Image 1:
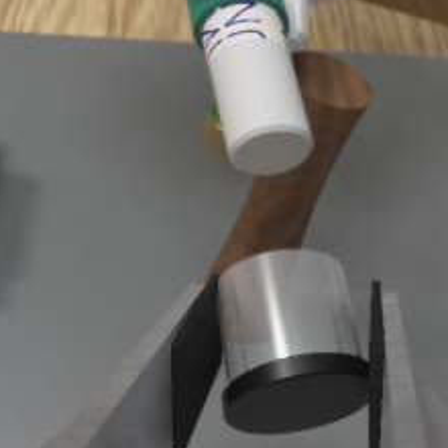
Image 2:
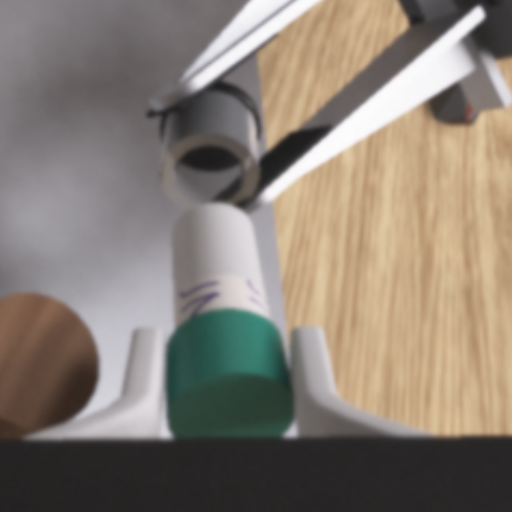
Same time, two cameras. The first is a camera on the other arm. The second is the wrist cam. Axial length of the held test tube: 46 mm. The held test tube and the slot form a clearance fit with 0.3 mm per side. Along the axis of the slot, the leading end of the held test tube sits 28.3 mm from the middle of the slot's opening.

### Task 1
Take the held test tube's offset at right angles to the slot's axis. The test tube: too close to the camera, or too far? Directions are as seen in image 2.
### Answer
Too close
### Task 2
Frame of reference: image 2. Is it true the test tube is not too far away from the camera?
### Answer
Yes
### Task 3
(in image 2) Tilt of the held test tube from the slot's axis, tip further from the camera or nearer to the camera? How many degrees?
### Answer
0°
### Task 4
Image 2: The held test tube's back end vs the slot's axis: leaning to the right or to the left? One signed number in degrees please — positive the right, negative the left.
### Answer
5
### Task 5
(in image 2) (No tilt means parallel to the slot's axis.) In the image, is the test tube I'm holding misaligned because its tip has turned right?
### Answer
No
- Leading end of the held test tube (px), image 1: [272, 153]
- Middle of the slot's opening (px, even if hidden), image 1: [279, 283]
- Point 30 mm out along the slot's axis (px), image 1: [256, 159]
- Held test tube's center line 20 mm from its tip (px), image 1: [253, 76]
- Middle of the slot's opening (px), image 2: [209, 175]
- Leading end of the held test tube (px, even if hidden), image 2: [212, 233]
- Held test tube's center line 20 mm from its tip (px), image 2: [219, 299]
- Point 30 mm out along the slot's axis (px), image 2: [207, 254]
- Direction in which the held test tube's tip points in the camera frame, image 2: [-0.08, -0.55, 0.83]
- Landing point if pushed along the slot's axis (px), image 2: [213, 160]
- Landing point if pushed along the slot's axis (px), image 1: [296, 272]
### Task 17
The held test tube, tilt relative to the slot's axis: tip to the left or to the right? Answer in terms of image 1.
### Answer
Right
